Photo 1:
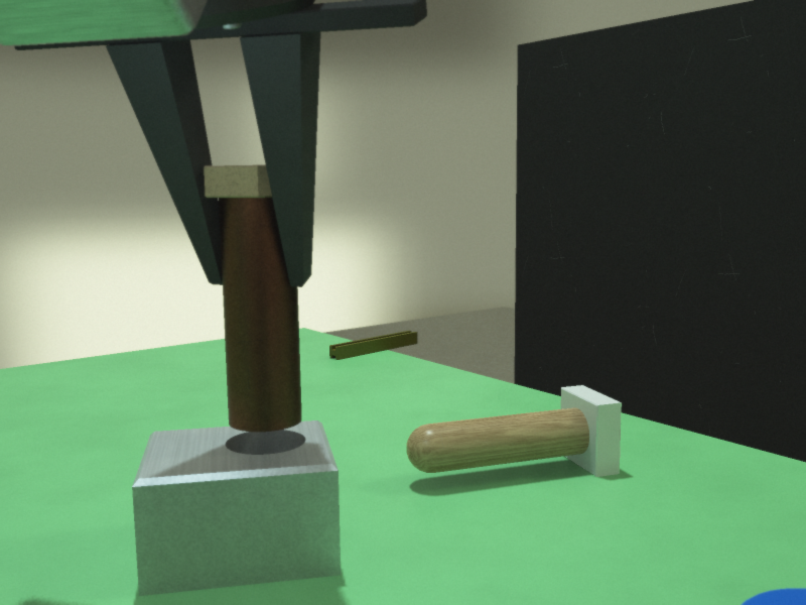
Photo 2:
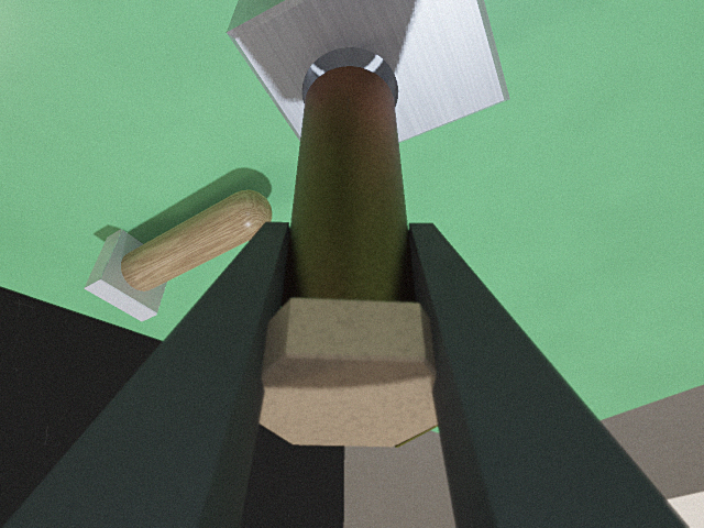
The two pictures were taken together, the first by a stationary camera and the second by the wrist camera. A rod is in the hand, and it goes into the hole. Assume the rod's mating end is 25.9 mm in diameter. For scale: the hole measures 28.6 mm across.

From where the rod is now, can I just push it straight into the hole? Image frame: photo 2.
Yes. It's lined up and straight, so slide it straight in.
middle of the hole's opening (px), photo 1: (265, 441)
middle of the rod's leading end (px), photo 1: (265, 420)
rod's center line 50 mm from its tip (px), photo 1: (260, 282)
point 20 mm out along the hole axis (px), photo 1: (263, 387)
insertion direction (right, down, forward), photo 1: [0.01, 0.99, 0.15]
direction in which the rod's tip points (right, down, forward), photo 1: [0.01, 0.99, 0.15]
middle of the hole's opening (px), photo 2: (350, 95)
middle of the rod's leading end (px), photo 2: (349, 109)
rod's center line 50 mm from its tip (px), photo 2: (349, 235)
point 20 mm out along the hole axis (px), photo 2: (350, 134)
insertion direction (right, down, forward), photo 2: [0.00, -0.76, 0.65]
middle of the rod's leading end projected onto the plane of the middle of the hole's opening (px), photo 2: (349, 95)
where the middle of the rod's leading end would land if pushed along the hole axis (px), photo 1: (266, 441)
